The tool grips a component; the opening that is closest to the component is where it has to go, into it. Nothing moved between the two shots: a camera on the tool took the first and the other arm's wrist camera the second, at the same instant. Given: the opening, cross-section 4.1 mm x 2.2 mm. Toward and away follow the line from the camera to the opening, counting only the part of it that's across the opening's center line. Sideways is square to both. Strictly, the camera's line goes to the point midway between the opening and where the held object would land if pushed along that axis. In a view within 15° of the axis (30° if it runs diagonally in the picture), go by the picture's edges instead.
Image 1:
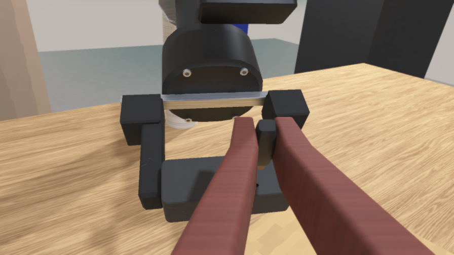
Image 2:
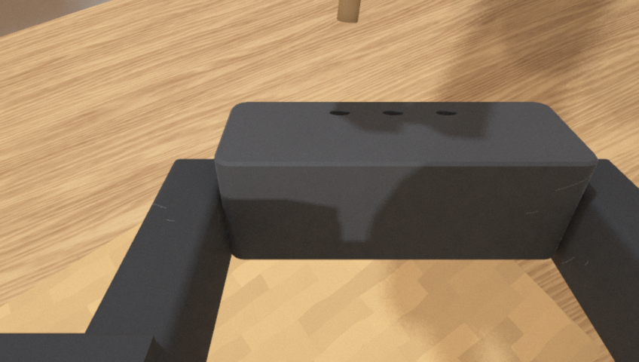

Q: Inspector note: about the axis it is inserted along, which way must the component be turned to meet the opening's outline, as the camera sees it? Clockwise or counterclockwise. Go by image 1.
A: counterclockwise

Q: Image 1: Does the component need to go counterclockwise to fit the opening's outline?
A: Yes

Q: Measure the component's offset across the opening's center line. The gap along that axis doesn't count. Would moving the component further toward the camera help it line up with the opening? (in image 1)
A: No

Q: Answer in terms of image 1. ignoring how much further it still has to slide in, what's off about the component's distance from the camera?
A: it's too close

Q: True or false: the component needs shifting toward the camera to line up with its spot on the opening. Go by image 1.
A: False

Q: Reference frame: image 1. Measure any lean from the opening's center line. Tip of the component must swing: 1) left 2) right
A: 1

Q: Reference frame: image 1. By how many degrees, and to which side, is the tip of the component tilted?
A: 5° to the right

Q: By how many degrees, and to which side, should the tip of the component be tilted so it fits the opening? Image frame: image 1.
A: 5° to the left
